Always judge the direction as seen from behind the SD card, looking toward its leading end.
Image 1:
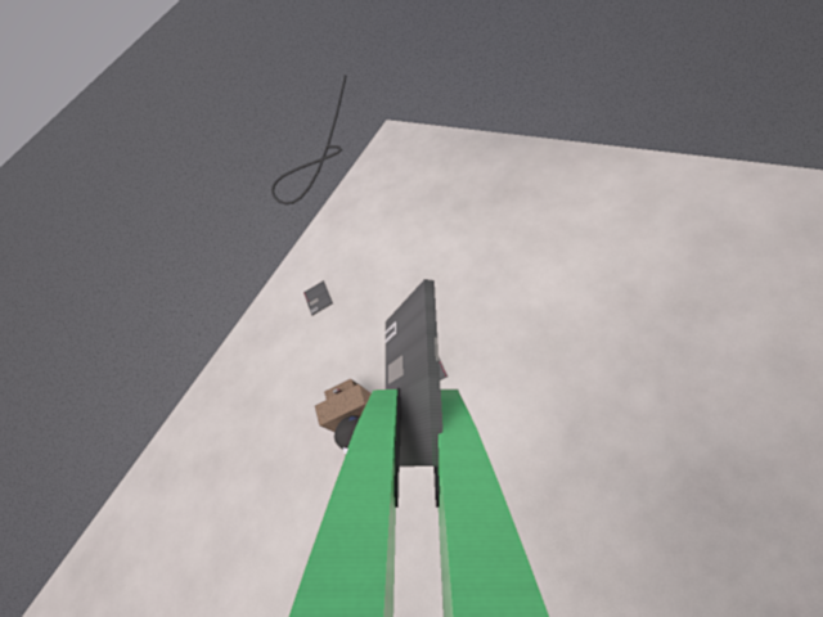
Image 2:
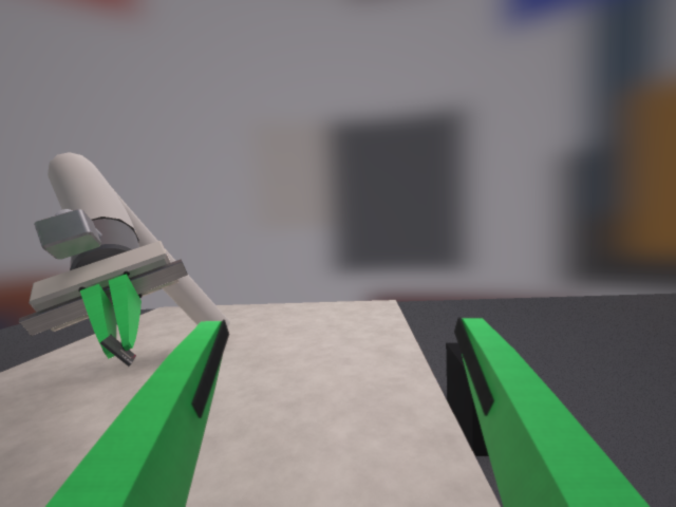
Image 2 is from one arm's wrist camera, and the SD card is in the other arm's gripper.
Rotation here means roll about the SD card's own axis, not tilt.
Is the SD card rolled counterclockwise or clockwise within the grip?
clockwise
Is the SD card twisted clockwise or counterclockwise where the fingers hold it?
clockwise
